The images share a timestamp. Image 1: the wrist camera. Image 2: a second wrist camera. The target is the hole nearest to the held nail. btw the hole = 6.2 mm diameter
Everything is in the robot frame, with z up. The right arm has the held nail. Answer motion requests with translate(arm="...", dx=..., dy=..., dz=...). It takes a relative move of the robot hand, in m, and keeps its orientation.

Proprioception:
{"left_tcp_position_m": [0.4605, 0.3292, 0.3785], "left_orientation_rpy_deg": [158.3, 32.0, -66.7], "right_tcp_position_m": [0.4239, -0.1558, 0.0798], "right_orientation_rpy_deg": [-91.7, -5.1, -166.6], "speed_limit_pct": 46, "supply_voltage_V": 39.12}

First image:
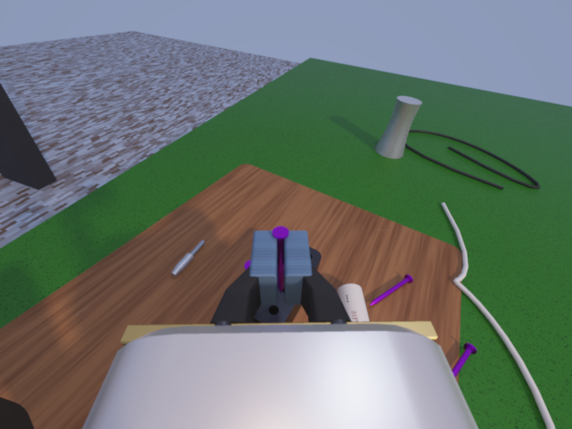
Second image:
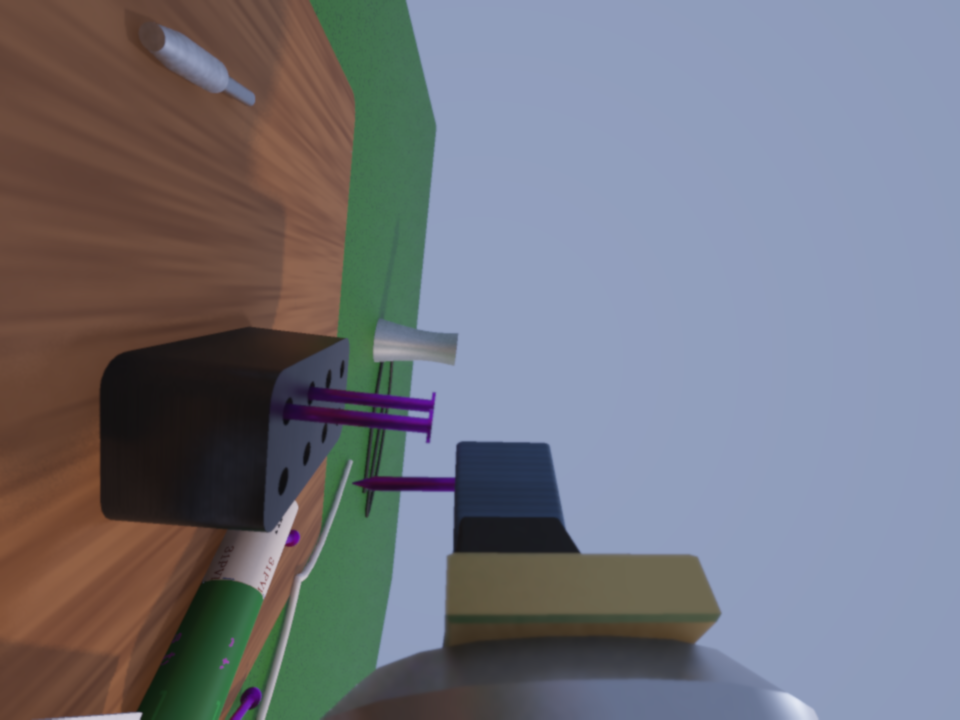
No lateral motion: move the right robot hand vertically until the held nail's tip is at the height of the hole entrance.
translate(arm="right", dx=0.0000, dy=0.0000, dz=-0.0143)
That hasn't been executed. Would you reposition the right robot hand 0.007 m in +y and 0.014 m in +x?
translate(arm="right", dx=0.0140, dy=0.0070, dz=0.0000)
